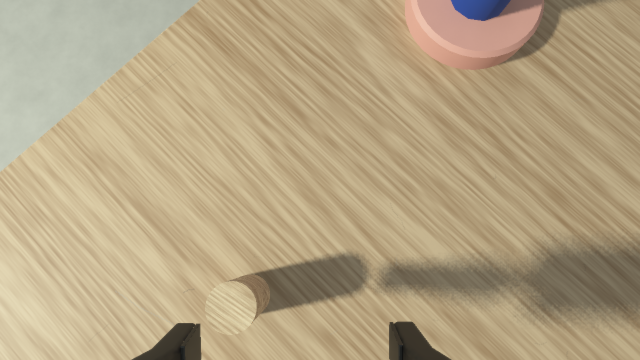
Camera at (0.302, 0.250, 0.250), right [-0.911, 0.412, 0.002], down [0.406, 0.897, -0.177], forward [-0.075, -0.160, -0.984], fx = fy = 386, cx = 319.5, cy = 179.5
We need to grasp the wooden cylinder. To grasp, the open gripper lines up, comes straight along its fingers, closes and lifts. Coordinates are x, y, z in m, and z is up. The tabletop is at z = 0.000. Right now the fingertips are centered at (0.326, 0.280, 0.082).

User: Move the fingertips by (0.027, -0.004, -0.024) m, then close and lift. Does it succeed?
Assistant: No.
